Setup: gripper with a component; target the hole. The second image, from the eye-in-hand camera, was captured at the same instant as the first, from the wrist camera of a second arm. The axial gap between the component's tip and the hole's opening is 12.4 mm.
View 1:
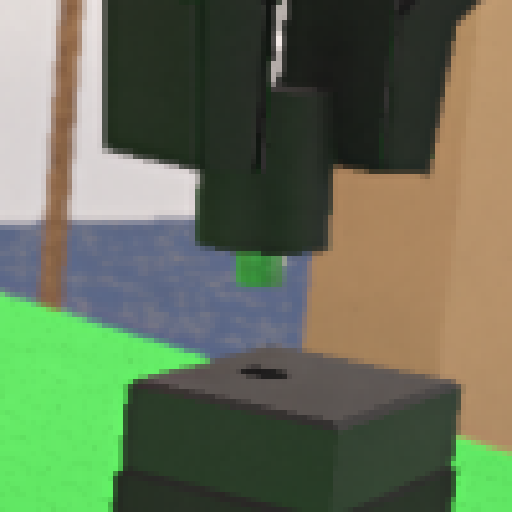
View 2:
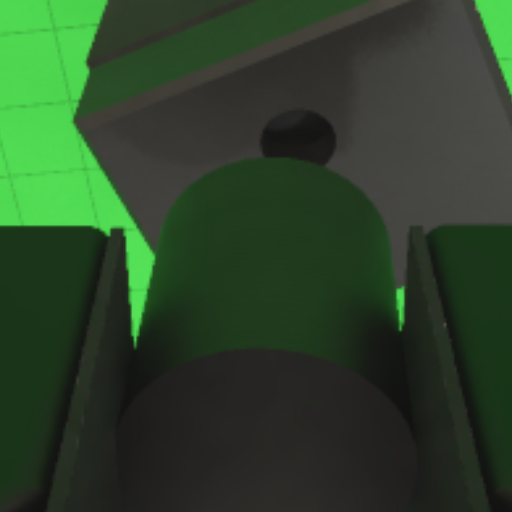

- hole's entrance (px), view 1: (264, 372)
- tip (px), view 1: (259, 283)
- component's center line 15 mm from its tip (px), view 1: (265, 171)
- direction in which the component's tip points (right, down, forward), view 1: [-0.04, 0.98, 0.18]
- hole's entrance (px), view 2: (298, 142)
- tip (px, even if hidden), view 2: (276, 218)
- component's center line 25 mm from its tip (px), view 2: (264, 454)
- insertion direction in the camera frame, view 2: [0.00, -0.44, 0.90]
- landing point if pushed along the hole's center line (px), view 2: (274, 141)
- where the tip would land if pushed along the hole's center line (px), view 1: (250, 373)
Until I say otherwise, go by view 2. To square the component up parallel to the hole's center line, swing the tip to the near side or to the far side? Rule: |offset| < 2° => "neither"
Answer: neither
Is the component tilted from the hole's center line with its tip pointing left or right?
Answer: right
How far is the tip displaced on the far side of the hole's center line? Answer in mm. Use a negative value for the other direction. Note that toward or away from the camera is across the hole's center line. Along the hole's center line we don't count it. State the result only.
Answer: -0.2
